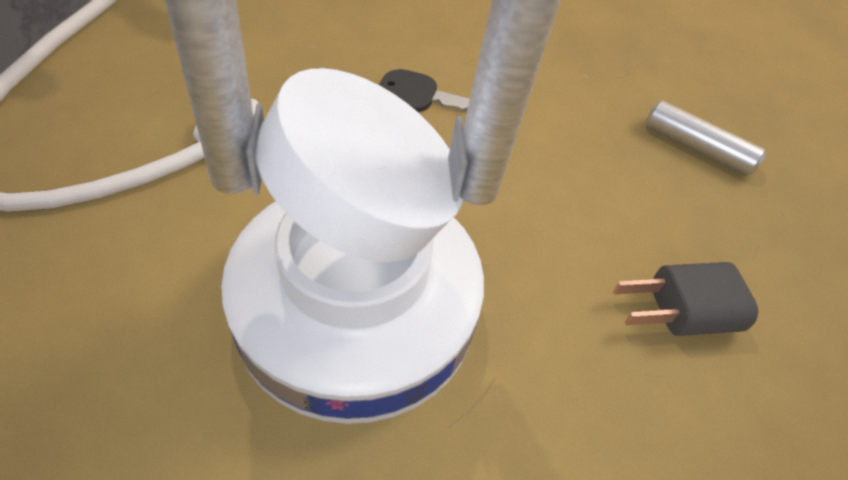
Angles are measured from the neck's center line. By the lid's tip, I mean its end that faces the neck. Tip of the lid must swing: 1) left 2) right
2

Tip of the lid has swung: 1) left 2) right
1

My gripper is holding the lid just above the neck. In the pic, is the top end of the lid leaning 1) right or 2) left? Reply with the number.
1

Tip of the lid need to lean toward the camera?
No

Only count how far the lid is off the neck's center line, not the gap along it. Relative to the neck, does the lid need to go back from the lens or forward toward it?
Back from the lens, 1.3 mm.

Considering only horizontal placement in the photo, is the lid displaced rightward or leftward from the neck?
It's displaced leftward.
